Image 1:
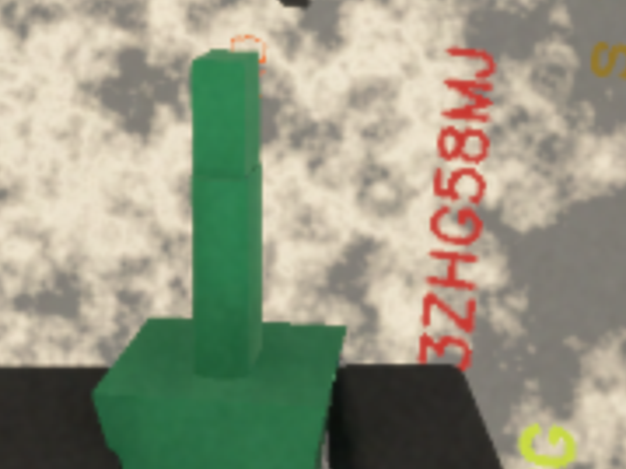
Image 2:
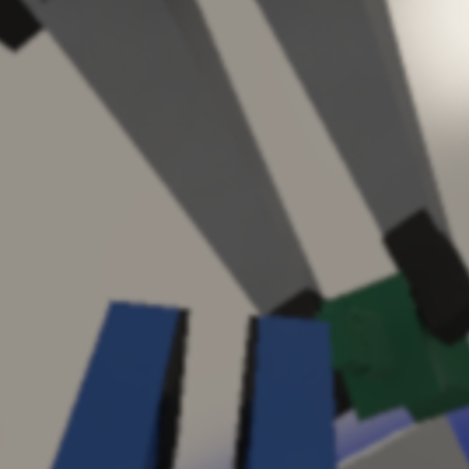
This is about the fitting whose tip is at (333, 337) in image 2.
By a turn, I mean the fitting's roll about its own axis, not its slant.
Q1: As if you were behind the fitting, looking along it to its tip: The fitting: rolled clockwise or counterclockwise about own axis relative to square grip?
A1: counterclockwise

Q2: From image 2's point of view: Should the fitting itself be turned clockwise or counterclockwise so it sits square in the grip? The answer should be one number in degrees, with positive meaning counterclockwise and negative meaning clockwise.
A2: 13

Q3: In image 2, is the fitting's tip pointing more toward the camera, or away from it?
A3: toward

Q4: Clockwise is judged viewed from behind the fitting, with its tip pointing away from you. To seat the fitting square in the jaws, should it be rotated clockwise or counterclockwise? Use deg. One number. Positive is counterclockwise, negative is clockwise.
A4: -13

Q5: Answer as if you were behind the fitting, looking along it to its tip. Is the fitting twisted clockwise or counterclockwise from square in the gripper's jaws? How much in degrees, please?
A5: 13° counterclockwise
